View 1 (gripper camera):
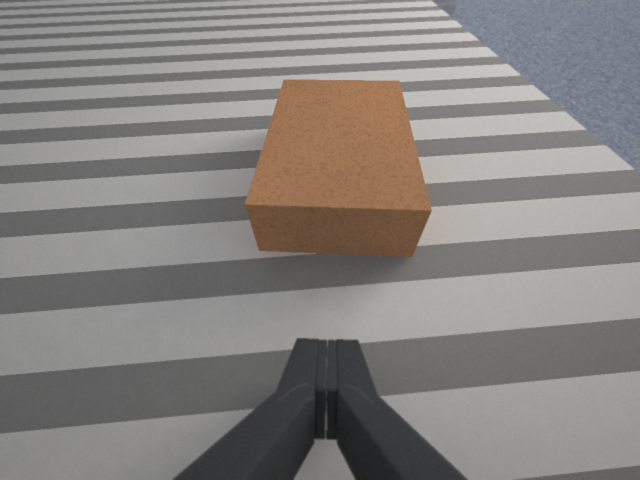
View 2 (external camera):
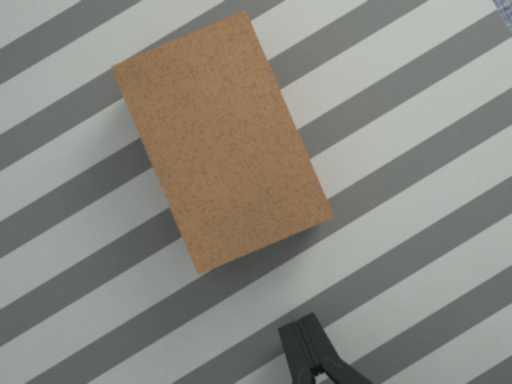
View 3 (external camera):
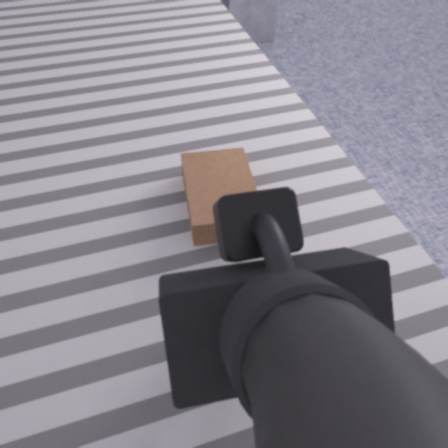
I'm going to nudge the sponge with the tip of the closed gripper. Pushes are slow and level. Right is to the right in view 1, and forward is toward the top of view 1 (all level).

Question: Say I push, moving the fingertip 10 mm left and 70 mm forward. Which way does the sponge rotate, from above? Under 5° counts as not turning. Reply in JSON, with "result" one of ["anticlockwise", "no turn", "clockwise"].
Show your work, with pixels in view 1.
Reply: The push goes from (327, 359) to (303, 199).
In view 1, it goes mostly up.
The center of mass is at (338, 154). Projected to the push's height, it's at (337, 166).
The push's line passes left of the center of mass.
Pushing up, left of the center of mass, turns it clockwise.
Answer: {"result": "clockwise"}

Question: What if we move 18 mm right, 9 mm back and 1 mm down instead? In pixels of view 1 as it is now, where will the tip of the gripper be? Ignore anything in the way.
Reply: (389, 393)

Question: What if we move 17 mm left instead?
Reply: (271, 359)
